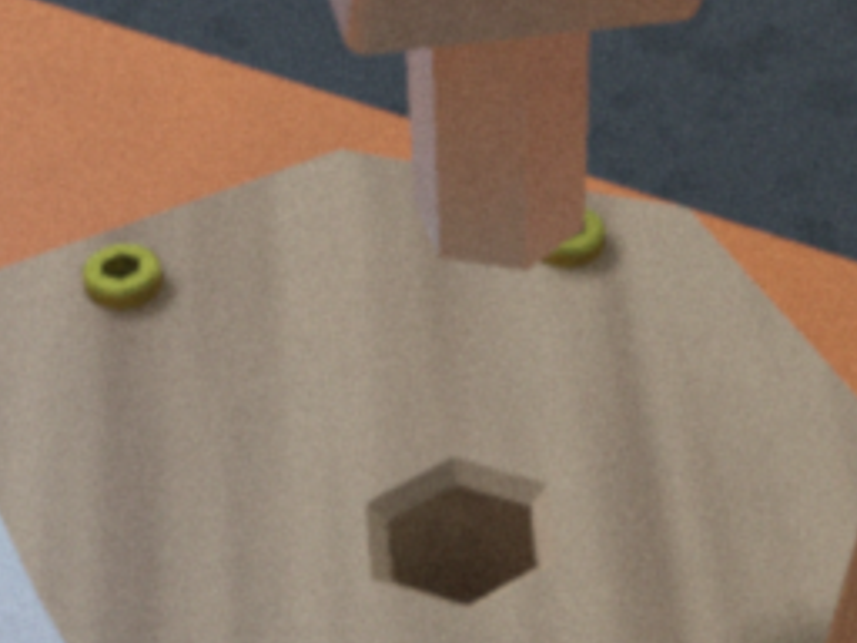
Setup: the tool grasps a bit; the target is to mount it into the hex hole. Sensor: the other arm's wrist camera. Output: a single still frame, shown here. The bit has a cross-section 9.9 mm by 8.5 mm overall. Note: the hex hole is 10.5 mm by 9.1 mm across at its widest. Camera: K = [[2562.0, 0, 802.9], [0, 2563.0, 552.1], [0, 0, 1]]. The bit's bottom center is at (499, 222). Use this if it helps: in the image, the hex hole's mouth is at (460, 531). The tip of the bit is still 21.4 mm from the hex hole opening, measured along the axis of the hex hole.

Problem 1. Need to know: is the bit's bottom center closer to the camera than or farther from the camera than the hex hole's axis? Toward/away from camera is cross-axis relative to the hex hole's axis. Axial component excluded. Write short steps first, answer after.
Bottom at (499, 222), hex hole at (460, 531)
Gap along the axis ≈ 21.4 mm
Pushed straight in, it lands at (521, 483)
Its miss has a component of 42.4 px farther from the camera
Scale that way ≈ 11.58 px/mm
Offset = 42.4 / 11.58 = 3.7 mm
Answer: Farther

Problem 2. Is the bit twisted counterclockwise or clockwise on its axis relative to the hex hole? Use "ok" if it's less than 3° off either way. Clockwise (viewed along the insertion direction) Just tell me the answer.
Counterclockwise

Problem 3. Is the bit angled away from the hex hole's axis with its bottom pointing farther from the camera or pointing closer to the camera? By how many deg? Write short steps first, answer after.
If it were straight, the bit would be seen about 50° from end-on
It's seen about 48° from end-on
Its upper end leans 50 - 48 = 2° closer to the camera, so its bottom points farther from the camera
Answer: Farther, 2°
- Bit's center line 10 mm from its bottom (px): (497, 83)
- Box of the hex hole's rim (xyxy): [385, 474, 537, 591]
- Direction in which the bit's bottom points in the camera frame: [-0.08, 0.66, 0.75]
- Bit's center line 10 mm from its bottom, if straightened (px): (487, 80)
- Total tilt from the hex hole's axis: 3°
